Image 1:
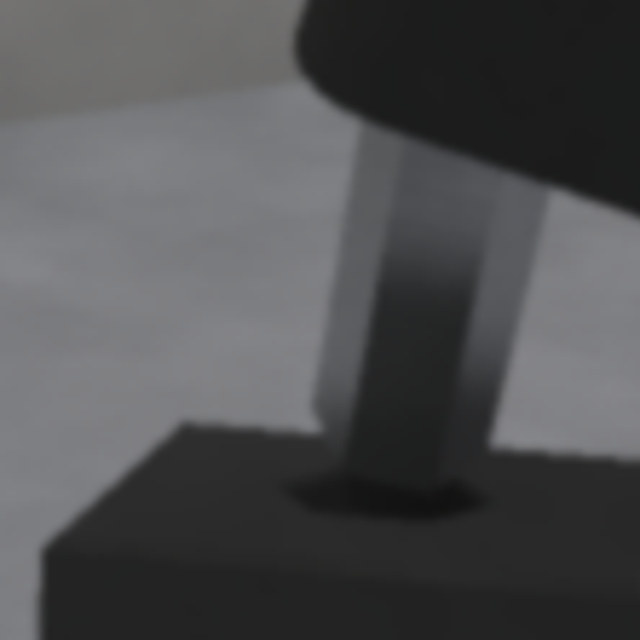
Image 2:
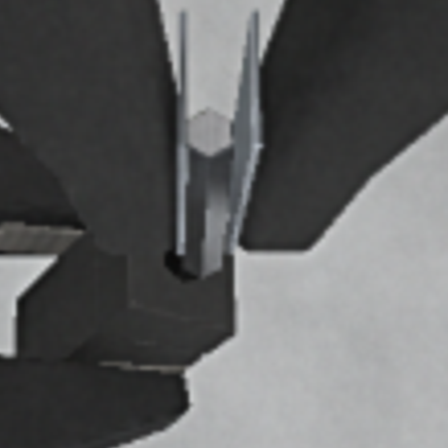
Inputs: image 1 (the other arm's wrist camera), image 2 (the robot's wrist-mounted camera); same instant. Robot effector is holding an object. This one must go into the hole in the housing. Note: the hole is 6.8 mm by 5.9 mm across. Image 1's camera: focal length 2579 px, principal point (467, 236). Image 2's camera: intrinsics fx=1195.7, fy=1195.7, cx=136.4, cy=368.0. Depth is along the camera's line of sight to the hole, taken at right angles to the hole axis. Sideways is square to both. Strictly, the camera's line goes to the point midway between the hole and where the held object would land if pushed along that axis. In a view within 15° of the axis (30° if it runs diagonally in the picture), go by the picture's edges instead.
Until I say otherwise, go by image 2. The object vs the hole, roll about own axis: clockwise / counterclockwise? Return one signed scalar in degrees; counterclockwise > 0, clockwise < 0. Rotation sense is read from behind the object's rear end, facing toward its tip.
+2
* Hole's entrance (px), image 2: (183, 259)
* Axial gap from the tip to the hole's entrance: 1.5 mm
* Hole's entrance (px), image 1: (386, 493)
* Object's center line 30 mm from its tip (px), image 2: (207, 164)
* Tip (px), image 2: (201, 258)
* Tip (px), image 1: (398, 434)

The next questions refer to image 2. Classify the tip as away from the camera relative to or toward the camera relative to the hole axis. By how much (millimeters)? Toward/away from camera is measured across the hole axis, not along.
Away, 1.3 mm

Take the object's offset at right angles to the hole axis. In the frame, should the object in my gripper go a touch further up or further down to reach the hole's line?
up

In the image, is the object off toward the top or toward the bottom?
Bottom
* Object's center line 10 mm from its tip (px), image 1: (446, 204)
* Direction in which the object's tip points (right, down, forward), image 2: [0.03, 0.25, 0.97]
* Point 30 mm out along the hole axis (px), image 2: (322, 143)
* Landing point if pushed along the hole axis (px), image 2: (195, 263)

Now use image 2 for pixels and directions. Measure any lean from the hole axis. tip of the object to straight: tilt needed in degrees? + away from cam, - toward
-30°

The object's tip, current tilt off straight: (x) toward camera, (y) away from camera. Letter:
y
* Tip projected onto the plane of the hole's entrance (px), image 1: (396, 480)
